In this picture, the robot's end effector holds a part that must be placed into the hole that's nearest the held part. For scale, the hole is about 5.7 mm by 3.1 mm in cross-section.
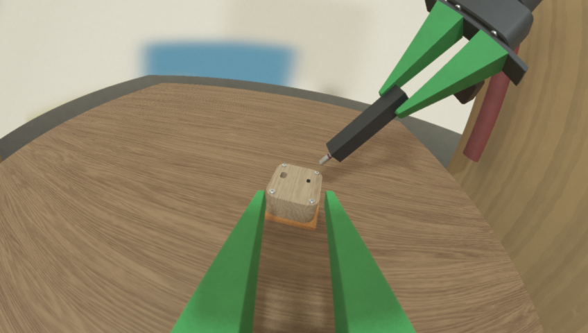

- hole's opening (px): (308, 180)
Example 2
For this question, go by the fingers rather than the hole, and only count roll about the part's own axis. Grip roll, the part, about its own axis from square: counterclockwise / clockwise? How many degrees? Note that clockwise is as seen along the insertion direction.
Can't tell exactly from this view: probably between 31 degrees clockwise and 36 degrees counterclockwise. I'd look again from closer, or from another side.
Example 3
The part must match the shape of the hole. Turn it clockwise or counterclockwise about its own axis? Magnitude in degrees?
Can't tell exactly from this view: somewhere between 49 degrees clockwise and 18 degrees counterclockwise. A closer look or another angle would help.
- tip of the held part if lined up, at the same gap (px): (313, 160)
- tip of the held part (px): (320, 163)
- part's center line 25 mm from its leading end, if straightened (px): (327, 134)
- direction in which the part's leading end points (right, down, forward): [-0.68, 0.59, 0.44]
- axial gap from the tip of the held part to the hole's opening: 20.3 mm
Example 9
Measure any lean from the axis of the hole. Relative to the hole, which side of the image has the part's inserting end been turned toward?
Left
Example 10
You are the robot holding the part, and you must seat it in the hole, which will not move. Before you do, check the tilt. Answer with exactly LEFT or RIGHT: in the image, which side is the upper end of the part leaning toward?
RIGHT
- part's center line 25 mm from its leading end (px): (344, 143)
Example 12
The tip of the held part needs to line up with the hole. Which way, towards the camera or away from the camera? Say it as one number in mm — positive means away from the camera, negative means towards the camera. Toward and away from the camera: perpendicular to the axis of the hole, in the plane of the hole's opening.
1.9
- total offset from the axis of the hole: 6.5 mm
